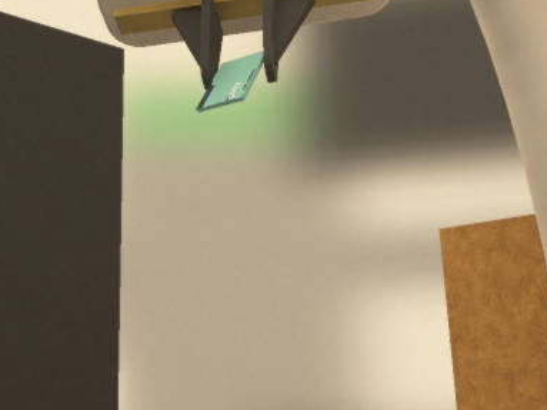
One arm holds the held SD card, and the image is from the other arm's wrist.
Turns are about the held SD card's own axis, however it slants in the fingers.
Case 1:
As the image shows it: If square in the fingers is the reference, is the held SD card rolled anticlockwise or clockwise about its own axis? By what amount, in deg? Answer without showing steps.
anticlockwise, 20°
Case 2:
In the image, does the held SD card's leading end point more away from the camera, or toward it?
toward
